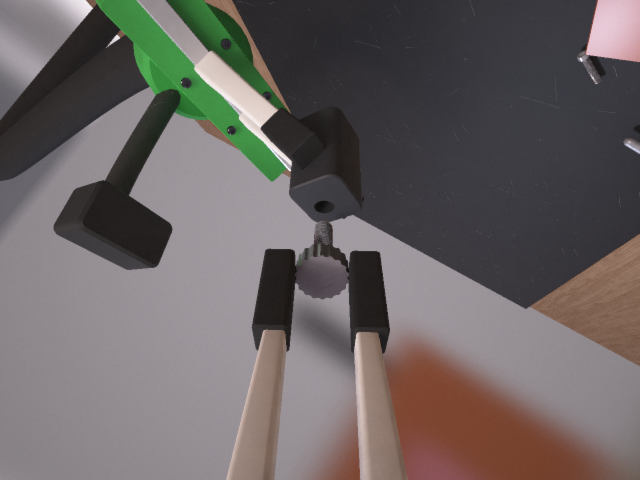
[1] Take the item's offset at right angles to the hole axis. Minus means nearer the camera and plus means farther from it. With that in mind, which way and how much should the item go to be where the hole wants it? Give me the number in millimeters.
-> -2.0 mm
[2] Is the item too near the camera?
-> No
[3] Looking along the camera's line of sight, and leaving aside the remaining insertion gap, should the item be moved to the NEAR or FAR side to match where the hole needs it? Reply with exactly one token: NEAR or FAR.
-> NEAR
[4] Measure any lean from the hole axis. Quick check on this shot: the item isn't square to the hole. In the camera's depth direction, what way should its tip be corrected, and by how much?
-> Toward the camera, 26°
